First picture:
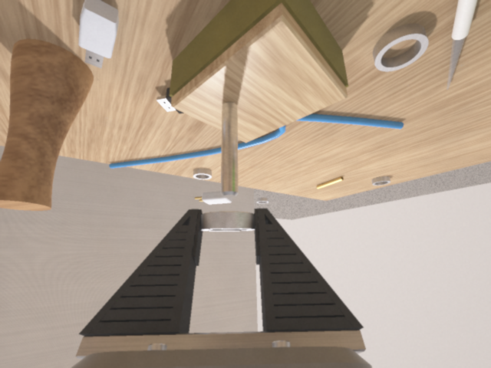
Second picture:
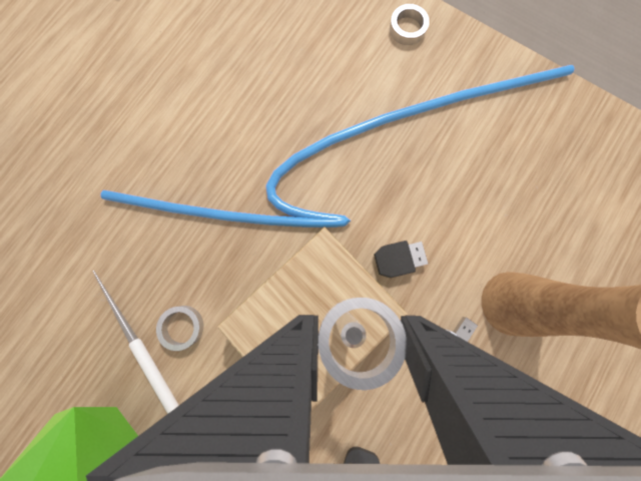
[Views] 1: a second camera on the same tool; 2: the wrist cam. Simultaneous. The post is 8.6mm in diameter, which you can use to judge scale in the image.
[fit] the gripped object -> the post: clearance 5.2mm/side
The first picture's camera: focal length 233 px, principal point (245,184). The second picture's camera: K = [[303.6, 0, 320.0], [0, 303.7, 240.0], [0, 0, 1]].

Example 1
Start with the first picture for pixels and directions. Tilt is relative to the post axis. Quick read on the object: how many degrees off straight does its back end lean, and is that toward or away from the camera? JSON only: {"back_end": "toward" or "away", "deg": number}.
{"back_end": "away", "deg": 3}
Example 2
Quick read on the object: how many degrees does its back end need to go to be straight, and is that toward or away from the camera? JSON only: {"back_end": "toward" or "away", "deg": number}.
{"back_end": "toward", "deg": 3}
